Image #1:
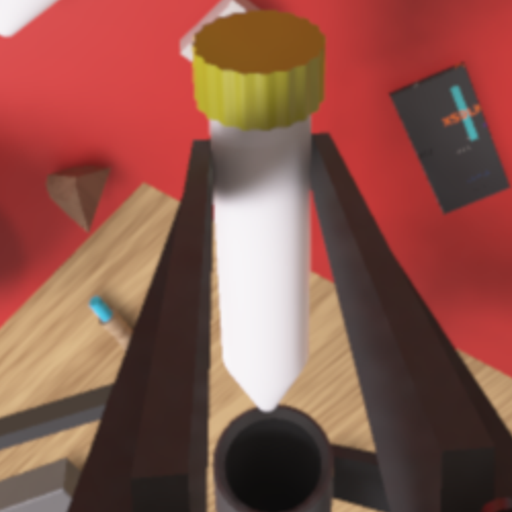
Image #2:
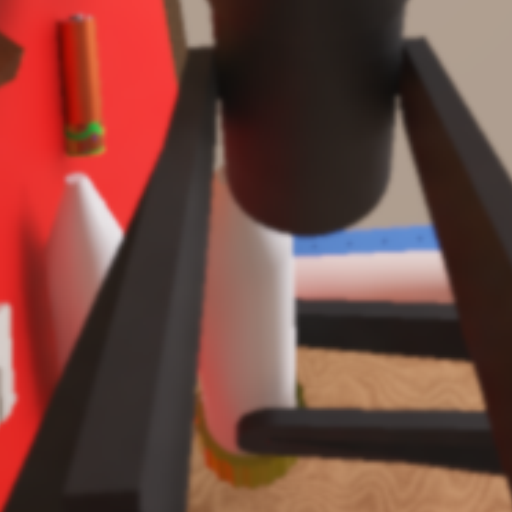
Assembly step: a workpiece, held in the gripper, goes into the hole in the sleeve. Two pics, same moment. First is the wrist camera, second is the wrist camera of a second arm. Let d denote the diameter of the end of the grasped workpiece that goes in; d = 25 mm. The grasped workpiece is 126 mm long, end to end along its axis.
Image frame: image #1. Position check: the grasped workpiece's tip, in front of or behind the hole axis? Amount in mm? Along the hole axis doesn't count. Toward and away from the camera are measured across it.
16.1 mm behind
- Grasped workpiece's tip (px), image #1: [267, 401]
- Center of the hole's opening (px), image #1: [273, 458]
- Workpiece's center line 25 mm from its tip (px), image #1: [265, 343]
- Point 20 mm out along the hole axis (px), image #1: [272, 412]
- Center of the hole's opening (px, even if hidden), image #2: [308, 162]
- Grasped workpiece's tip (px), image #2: [231, 173]
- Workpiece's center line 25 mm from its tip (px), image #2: [236, 239]
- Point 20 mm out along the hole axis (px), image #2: [308, 216]
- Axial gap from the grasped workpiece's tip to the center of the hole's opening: 2.9 mm
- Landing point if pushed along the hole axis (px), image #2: [230, 165]
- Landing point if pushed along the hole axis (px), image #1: [267, 407]
